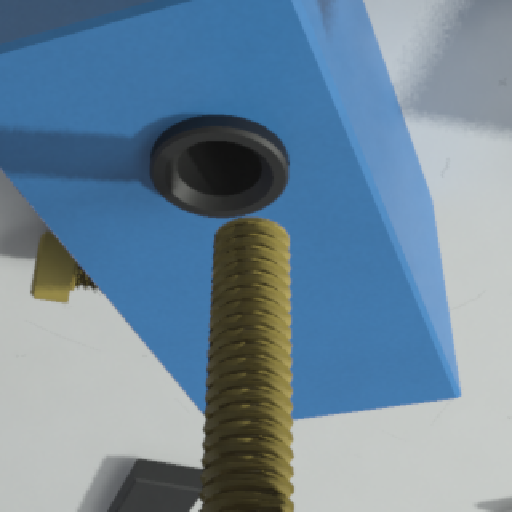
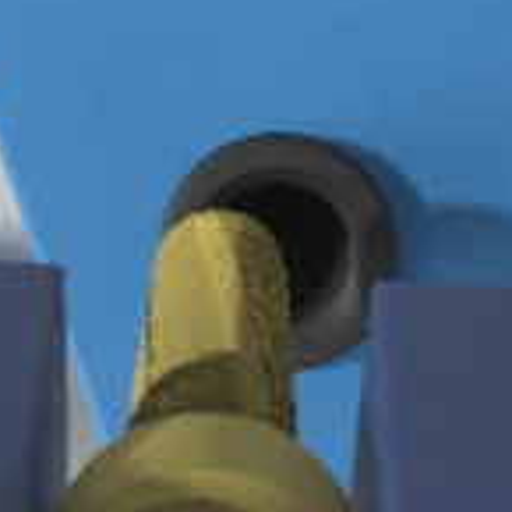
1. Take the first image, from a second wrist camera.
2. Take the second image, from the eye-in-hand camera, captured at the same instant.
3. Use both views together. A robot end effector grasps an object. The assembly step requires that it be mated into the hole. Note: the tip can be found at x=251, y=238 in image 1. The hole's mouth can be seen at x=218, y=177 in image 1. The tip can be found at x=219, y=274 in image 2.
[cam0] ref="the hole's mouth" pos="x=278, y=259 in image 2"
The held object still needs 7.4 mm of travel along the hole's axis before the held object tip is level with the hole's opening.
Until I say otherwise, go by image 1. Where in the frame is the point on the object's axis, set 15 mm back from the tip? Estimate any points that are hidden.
x=249, y=371

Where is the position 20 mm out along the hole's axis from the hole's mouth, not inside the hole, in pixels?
x=210, y=342

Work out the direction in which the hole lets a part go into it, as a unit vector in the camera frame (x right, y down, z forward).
[0.05, -0.73, 0.68]

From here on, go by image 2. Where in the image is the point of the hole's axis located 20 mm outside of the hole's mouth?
x=283, y=353

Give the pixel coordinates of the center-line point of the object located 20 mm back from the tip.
x=214, y=377

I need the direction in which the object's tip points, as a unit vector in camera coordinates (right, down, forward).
[0.00, -0.37, 0.93]

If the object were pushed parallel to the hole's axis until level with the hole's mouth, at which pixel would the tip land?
x=221, y=244

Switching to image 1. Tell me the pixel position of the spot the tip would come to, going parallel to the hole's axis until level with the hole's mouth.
x=252, y=182

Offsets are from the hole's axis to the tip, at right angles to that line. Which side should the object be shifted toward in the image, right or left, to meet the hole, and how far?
Left, 3.7 mm

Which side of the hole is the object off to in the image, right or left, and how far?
Right, 3.7 mm

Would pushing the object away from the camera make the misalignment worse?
Yes

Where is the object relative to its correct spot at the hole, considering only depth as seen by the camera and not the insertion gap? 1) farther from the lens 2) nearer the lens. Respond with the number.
1

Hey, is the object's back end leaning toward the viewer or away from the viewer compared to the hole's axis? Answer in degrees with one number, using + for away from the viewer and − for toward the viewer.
0

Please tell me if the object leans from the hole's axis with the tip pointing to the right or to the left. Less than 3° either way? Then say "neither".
neither
